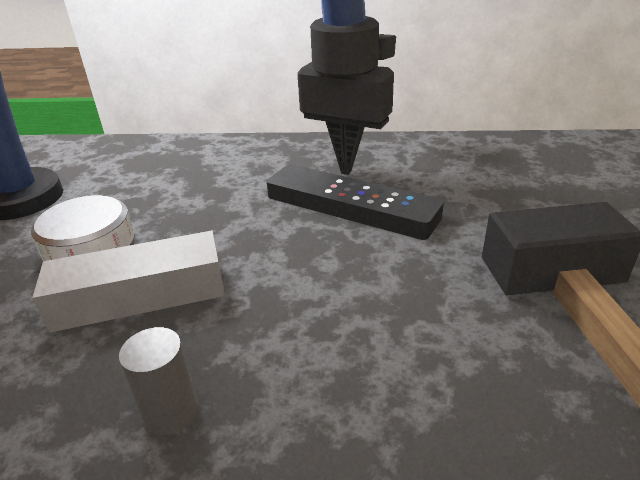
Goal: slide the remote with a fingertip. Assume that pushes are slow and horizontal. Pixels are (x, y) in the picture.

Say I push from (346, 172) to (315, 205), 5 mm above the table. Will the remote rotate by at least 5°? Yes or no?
Yes
